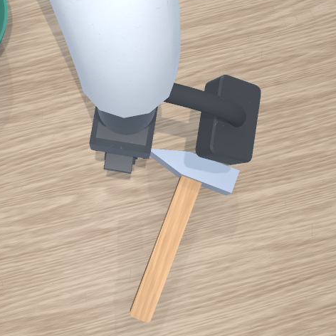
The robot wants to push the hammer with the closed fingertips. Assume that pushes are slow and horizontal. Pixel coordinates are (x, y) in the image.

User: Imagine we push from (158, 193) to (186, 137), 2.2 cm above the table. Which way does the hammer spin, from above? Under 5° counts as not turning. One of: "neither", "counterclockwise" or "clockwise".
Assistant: clockwise
